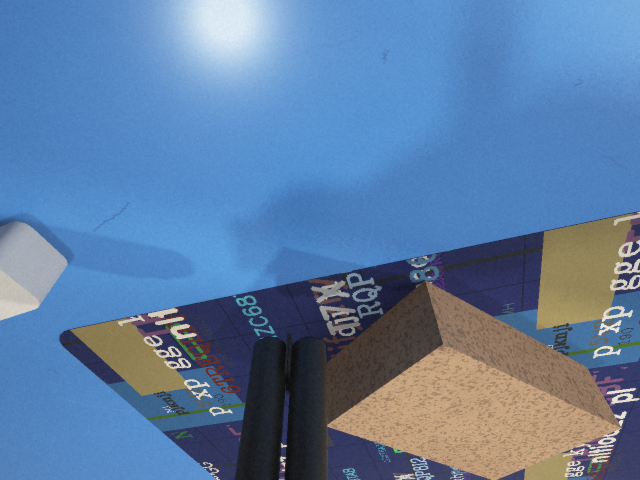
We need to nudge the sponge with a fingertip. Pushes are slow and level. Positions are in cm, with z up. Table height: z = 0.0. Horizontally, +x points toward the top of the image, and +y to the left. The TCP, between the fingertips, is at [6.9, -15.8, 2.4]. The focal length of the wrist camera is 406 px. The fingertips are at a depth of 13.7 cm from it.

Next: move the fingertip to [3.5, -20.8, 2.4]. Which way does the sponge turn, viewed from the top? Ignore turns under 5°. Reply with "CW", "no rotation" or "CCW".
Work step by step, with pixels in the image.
The push goes from [290, 345] to [423, 398].
In the image, it goes mostly right.
The center of mass is at [464, 394]. Projected to the push's height, it's at [471, 417].
The push's line passes through the center of mass.
Pushing right, through the center of mass, slides it with almost no turn.
Answer: no rotation
